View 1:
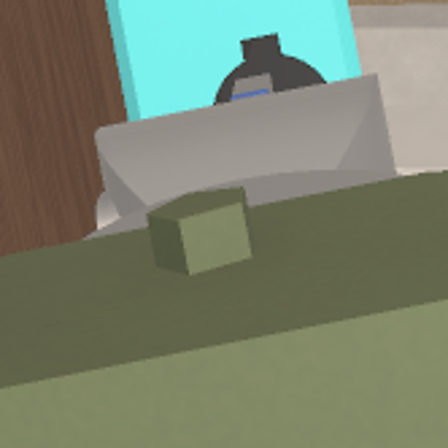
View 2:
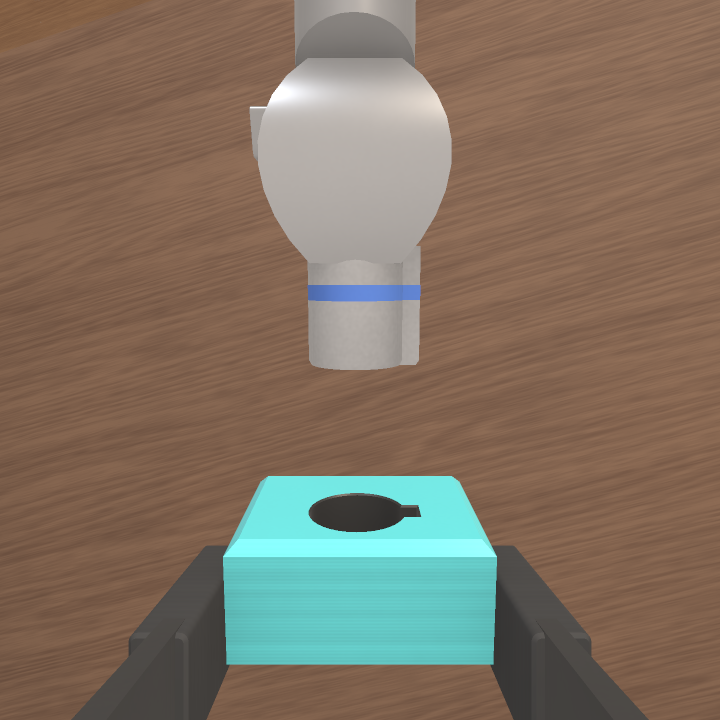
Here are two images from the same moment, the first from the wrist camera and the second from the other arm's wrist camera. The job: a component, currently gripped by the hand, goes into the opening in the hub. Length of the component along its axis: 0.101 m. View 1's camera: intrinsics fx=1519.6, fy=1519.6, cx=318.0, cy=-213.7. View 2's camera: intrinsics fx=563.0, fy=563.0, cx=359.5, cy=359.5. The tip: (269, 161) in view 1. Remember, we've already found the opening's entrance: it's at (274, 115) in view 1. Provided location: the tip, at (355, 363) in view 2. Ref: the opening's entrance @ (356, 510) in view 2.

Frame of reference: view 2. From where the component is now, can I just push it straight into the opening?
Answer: Yes. It's lined up and straight, so guide it straight in.
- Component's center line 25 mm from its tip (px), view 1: (264, 215)
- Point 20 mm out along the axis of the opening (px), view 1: (270, 147)
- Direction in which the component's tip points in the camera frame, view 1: [-0.01, 0.01, 1.00]
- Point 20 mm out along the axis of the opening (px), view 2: (356, 403)
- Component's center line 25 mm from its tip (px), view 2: (355, 217)
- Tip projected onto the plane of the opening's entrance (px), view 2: (356, 510)
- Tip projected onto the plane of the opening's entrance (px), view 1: (274, 117)

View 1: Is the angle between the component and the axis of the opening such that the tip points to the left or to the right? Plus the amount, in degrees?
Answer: 0 degrees
